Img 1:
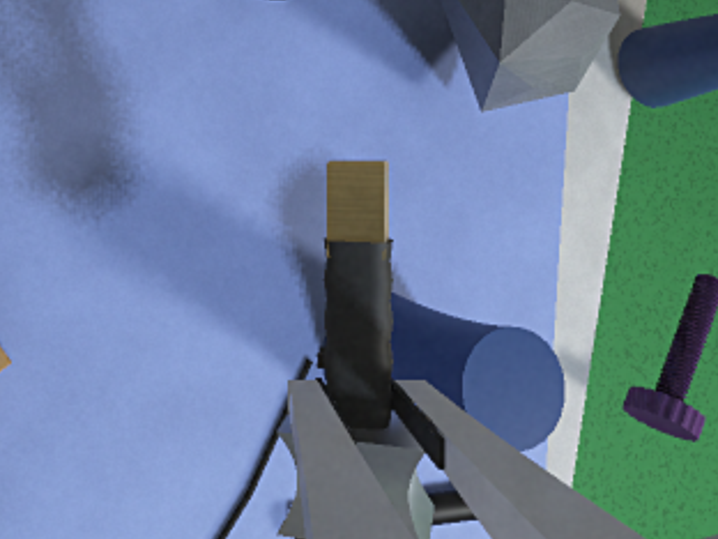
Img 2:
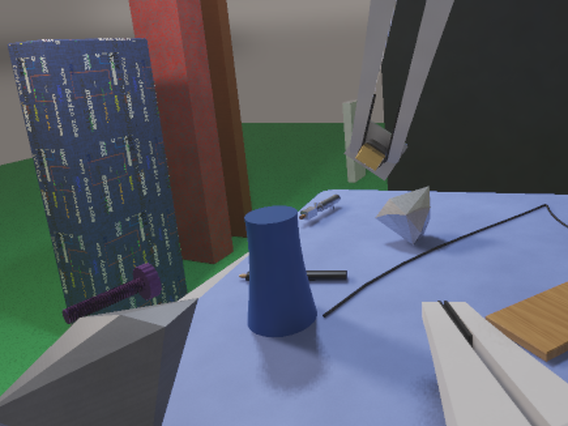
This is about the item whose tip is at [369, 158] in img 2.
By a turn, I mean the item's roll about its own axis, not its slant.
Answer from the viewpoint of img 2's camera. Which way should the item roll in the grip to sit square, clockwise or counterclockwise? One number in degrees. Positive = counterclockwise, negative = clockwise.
20

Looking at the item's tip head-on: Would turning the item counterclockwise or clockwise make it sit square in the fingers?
counterclockwise

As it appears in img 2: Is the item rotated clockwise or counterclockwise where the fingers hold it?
clockwise

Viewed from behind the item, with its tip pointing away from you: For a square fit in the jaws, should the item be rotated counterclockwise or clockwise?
clockwise
